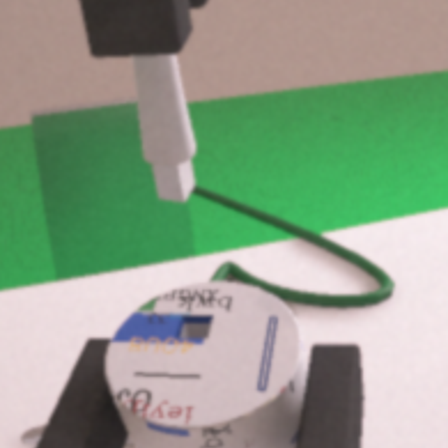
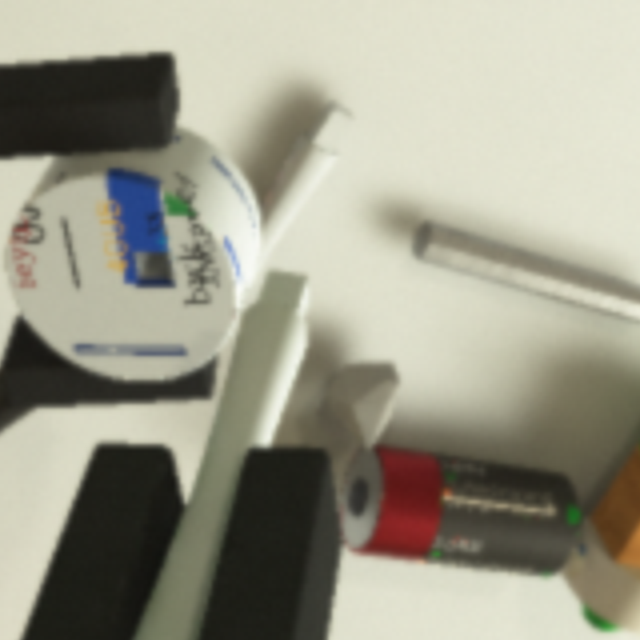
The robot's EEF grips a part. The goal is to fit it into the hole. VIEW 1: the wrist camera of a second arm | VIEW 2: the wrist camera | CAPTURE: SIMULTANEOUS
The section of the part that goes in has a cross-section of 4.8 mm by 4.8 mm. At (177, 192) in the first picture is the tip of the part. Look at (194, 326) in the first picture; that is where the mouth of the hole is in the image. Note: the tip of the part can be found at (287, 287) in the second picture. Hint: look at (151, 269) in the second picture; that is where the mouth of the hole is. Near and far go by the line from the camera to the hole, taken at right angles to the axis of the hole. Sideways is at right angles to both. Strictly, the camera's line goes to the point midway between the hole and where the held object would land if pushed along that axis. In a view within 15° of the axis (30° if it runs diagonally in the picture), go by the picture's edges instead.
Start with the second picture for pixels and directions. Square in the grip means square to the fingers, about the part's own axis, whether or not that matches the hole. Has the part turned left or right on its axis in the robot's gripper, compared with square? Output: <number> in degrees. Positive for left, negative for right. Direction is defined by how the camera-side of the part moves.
-9.3

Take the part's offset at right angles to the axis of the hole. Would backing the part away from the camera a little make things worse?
No

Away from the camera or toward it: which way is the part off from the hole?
toward
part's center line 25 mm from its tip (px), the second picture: (242, 430)

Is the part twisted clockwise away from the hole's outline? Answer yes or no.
Yes
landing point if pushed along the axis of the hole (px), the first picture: (189, 245)
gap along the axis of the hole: 11.9 mm
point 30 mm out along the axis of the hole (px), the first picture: (155, 172)

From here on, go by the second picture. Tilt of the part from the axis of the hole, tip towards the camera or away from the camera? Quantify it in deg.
3.4° towards

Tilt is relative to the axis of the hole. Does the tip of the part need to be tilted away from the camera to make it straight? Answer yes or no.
yes
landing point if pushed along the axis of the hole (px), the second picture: (302, 234)

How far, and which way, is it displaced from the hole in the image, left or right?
16.2 mm right

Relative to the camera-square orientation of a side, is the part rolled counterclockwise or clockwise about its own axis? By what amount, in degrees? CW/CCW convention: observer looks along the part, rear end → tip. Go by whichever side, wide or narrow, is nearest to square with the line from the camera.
Unclear from this view: probably between 1.0° clockwise and 30.0° counterclockwise. I'd look again from closer, or from another side.
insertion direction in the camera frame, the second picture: [-0.02, -0.42, 0.91]
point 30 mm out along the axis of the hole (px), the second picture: (90, 416)
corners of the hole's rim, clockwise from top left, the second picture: (128, 251), (169, 251), (175, 288), (135, 287)
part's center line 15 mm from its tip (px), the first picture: (163, 118)
